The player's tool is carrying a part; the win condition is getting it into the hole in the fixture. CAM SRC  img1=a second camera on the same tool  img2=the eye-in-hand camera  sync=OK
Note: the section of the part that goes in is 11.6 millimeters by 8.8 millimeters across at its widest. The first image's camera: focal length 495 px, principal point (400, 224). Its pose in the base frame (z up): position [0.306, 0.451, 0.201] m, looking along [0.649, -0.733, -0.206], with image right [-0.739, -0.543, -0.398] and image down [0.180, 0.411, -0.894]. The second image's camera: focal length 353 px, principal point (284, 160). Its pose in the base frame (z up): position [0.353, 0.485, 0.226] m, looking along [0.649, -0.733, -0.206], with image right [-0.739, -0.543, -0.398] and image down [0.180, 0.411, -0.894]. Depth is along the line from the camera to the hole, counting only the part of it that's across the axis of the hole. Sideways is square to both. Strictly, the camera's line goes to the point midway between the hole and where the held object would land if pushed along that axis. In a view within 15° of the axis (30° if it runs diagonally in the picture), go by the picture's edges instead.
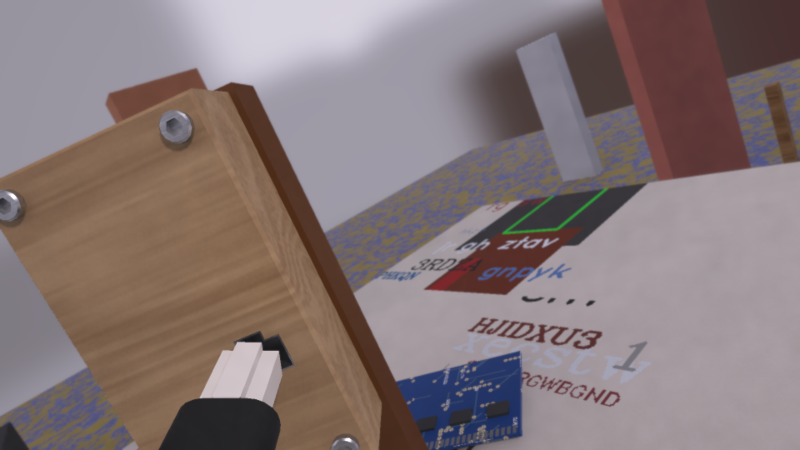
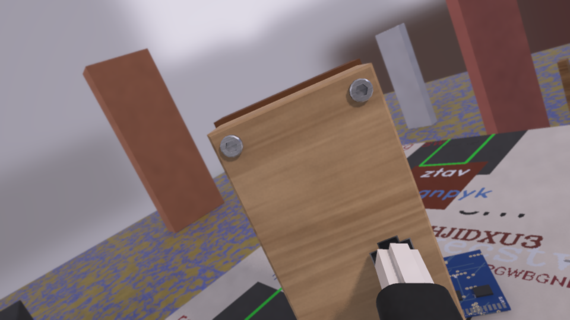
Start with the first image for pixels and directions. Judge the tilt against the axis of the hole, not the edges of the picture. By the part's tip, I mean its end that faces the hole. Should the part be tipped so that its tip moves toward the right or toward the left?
Its tip should move toward the right.

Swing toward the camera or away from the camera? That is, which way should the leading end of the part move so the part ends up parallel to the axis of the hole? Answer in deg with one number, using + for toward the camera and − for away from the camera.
-12

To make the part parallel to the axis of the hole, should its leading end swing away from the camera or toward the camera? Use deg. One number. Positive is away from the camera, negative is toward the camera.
12

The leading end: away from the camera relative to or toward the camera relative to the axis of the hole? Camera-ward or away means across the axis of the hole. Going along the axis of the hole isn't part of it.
toward

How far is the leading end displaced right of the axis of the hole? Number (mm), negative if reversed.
-1.1

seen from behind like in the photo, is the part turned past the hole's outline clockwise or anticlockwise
clockwise
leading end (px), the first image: (253, 362)
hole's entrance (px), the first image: (259, 360)
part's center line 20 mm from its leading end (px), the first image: (221, 442)
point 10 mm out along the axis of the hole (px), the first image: (245, 385)
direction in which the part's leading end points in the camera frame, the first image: [0.01, -0.45, 0.89]
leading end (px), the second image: (395, 257)
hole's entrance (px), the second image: (393, 256)
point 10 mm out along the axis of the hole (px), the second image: (404, 274)
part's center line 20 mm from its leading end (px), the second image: (418, 314)
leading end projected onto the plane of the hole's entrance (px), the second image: (392, 252)
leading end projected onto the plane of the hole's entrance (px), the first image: (257, 355)
